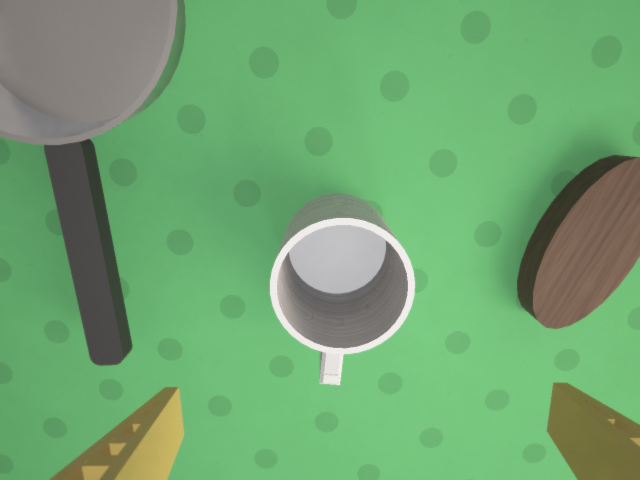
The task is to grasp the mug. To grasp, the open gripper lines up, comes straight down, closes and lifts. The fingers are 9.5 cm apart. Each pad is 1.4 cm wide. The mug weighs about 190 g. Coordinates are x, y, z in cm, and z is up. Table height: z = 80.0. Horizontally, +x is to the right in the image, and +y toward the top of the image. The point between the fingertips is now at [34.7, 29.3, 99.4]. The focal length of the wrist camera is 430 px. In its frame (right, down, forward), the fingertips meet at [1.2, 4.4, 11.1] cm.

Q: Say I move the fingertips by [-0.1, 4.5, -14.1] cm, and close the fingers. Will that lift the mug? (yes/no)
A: no
